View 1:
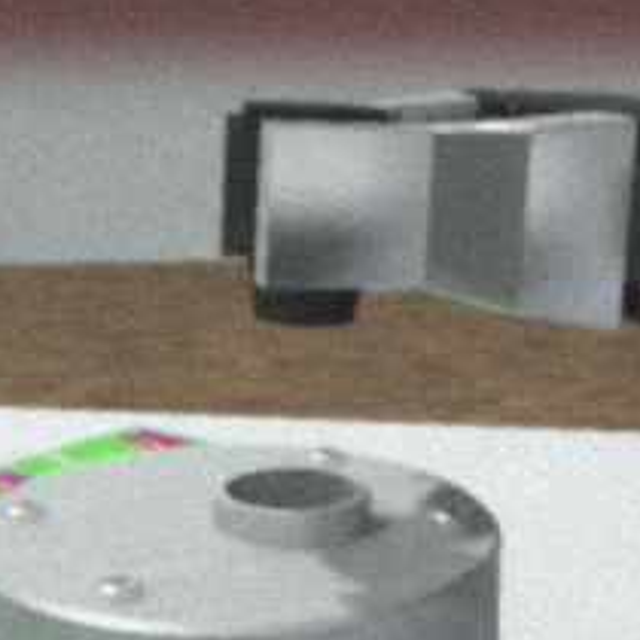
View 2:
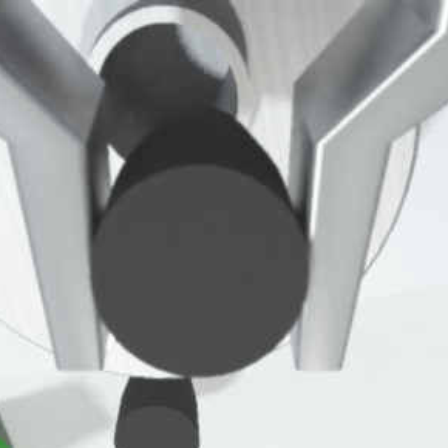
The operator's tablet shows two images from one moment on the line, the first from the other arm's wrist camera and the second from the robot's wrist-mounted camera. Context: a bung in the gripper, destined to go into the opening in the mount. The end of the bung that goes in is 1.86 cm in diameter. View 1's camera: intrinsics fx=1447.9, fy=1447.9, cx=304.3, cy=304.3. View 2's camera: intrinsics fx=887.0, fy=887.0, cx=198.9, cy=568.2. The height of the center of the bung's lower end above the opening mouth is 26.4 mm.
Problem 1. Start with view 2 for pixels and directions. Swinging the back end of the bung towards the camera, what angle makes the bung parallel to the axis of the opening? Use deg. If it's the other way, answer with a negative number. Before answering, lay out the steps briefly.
Tip at (199, 172)
20 mm back along its center line: (199, 239)
If it were straight, that would be at (199, 249)
The difference has a component of 9.4 px nearer to the camera
At about 9.88 px/mm, that's 9.4 / 9.88 = 1.0 mm
Its back end leans asin(1.0 / 20) = 3° that way, so its tip points further from the camera
So: -3
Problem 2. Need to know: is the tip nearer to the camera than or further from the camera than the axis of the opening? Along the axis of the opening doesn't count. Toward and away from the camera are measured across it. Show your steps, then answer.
View 2: tip at (199, 172), opening at (166, 103)
View 1: tip at (304, 317), opening at (290, 488)
Let g be the gap along the axis, d the offset away from view 2's camera, and s the offset to the right in view 2
s ≈ 4.5 mm
In view 2 it looks 6.5 mm out along the axis: 0.29 g + 0.96 d - 0.05 s = 6.5
In view 1 it looks 23.7 mm out along the axis: 0.95 g - 0.07 d - 0.31 s = 23.7
Solving: g = 26.3 mm, d = -1.0 mm
So: Nearer
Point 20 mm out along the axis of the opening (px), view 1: (291, 354)
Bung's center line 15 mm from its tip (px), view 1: (309, 210)
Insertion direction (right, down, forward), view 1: [0.00, 0.98, 0.20]
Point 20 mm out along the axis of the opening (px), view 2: (162, 157)
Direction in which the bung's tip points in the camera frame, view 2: [0.00, -0.66, 0.75]
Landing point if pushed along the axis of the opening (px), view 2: (199, 99)
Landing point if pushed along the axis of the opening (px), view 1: (303, 497)
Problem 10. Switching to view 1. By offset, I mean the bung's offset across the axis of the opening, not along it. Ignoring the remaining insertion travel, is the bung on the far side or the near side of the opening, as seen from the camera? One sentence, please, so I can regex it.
It is on the near side.
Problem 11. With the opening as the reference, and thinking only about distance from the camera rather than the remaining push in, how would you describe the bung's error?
Closer to the camera than the target
